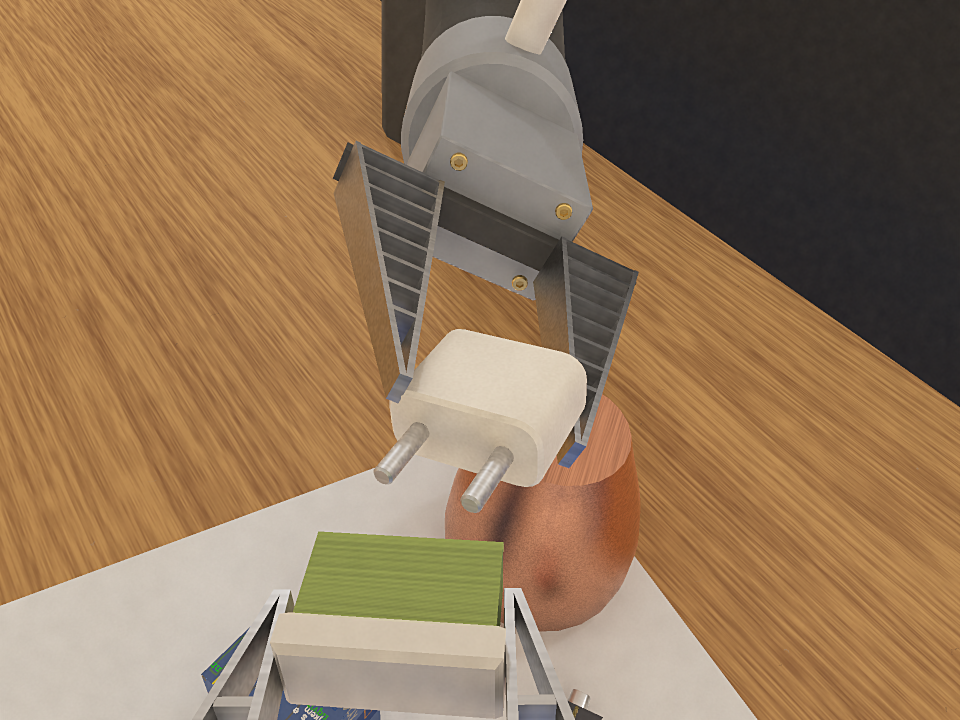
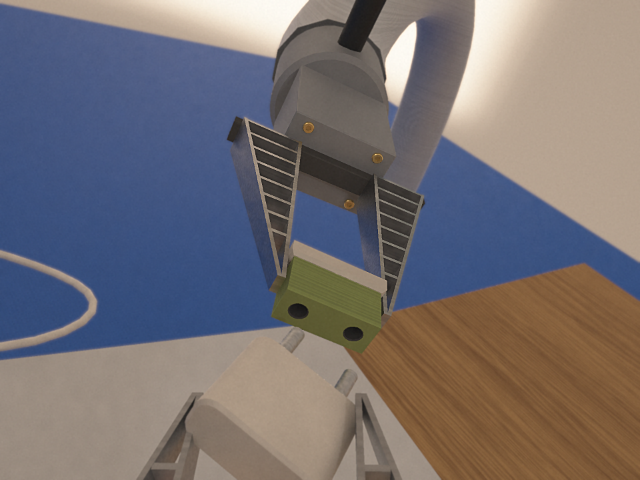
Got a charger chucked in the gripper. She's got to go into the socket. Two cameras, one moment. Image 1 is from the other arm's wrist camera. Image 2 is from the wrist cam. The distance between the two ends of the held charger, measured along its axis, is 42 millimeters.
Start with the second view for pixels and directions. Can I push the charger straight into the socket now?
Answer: No. Swing the charger's tail end 20° right and 7° to the far side, pivoting on its tip. Roll it 2° counterclockwise, as seen from its tail end. Shift the charger 0.6 mm left and 2.2 mm to the far side. Then guide it straight in.

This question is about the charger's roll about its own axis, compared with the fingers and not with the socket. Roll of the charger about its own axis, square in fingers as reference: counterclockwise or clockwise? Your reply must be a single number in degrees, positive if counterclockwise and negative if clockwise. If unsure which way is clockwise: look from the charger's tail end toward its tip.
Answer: -31

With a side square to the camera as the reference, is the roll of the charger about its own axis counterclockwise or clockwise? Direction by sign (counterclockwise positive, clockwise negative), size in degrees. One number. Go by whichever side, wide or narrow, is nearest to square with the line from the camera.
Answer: -3
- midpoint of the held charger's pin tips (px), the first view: [424, 491]
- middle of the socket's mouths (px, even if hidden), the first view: [412, 561]
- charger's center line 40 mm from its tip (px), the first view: [511, 375]
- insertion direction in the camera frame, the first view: [-0.08, 0.60, -0.79]
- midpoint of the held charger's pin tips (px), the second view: [324, 353]
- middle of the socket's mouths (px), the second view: [325, 322]
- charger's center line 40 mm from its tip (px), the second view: [253, 456]
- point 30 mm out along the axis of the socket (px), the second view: [317, 401]
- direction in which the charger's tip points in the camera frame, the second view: [0.40, -0.40, 0.82]
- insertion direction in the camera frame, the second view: [0.08, -0.57, 0.82]
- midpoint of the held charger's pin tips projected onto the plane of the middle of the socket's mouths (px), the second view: [328, 317]
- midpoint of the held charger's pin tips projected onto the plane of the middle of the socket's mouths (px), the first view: [412, 552]

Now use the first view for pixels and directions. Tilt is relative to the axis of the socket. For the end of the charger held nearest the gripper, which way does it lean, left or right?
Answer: right

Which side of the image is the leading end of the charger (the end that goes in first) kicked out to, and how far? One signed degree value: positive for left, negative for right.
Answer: 21°

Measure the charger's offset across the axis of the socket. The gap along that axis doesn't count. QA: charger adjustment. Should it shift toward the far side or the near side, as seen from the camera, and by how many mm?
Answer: Far side, 2.2 mm

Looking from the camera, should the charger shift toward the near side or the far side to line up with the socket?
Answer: Far side
